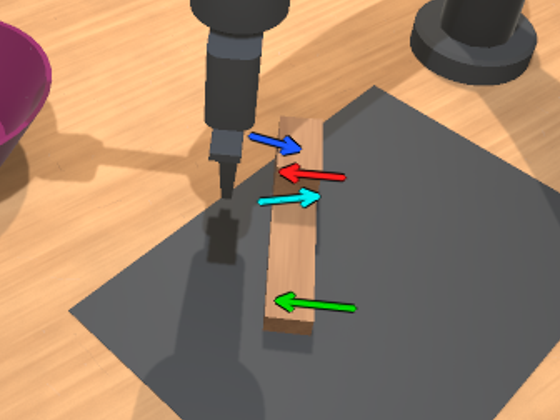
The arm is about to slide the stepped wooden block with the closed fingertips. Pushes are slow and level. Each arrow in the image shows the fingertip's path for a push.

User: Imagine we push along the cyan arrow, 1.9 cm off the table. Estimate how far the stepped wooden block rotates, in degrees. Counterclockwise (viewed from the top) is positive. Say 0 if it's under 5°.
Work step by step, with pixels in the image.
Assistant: The push goes from [260, 201] to [316, 196].
In the image, it goes mostly right.
The center of mass is at [294, 202]. Projected to the push's height, it's at [295, 198].
The push's line passes through the center of mass.
Pushing right, through the center of mass, slides it with almost no turn.
Answer: 0
